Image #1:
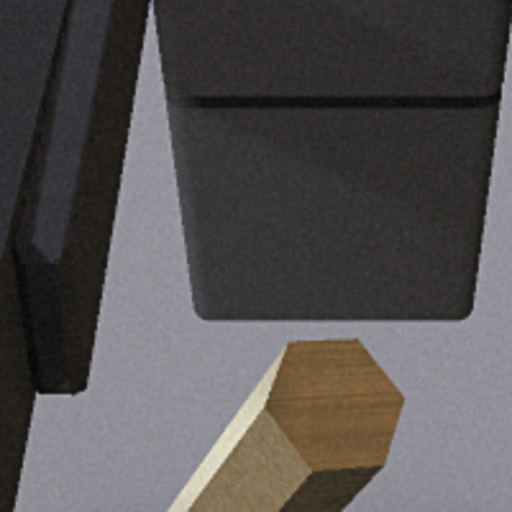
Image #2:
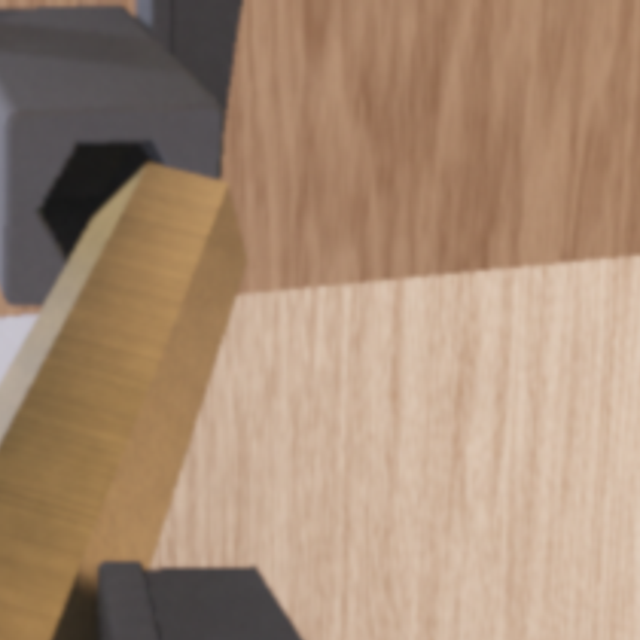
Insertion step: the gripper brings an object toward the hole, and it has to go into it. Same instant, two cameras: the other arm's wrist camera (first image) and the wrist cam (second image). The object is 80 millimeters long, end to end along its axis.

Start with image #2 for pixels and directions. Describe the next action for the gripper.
Tilt the object's back end 19° right, pivoting on its leading end. Twist it 12° counterclockwise, as seen from its back end. Move the object 3.1 mm down in the image. Then slide it straight in.
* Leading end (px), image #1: (335, 402)
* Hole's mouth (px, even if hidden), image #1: (333, 213)
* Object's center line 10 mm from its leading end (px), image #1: (288, 460)
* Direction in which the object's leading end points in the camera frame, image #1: [0.33, -0.63, -0.70]
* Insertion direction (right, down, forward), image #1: [0.00, -0.68, -0.73]
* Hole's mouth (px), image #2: (113, 208)
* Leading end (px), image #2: (169, 240)
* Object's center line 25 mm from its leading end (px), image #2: (104, 388)
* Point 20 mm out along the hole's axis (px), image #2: (170, 297)
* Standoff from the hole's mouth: 18.3 mm
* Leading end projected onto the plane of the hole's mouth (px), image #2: (117, 164)
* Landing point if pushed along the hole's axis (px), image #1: (336, 260)
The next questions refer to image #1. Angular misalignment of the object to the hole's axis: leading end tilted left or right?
Right
